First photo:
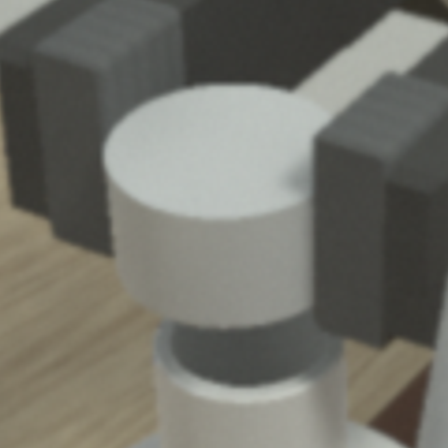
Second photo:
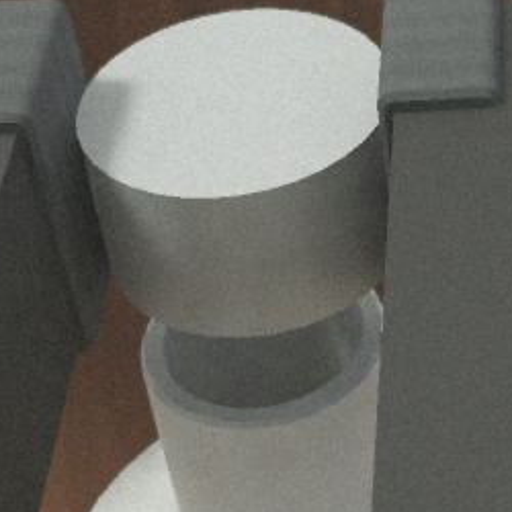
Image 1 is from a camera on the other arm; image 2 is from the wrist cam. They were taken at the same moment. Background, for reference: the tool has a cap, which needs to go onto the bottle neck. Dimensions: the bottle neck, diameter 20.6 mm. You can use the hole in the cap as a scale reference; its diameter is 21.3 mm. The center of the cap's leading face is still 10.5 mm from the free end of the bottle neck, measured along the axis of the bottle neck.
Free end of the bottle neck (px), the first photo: (249, 337)
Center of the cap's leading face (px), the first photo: (233, 257)
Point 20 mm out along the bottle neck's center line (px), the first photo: (242, 183)
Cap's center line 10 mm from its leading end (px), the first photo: (228, 179)
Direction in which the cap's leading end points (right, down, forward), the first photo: [-0.06, 0.80, 0.60]
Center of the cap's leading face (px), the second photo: (260, 235)
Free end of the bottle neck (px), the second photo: (263, 333)
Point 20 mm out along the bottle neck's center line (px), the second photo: (225, 147)
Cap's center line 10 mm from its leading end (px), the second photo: (242, 136)
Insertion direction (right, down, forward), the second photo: [0.07, 0.79, 0.61]
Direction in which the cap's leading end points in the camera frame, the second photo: [0.07, 0.80, 0.59]
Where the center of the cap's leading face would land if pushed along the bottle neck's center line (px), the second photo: (278, 329)
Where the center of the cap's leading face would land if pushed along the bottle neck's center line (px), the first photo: (237, 336)
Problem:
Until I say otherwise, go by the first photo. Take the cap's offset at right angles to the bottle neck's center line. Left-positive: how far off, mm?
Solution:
1.3 mm
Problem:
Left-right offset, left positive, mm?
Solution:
1.3 mm
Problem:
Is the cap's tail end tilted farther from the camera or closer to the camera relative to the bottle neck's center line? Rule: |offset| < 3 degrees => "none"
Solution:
none
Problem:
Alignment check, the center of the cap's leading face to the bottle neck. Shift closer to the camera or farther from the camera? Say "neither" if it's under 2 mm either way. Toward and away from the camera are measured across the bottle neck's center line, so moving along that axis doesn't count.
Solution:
neither
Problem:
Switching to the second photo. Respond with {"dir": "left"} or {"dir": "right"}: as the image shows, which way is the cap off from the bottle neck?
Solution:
{"dir": "right"}
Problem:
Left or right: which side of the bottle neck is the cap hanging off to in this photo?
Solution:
right
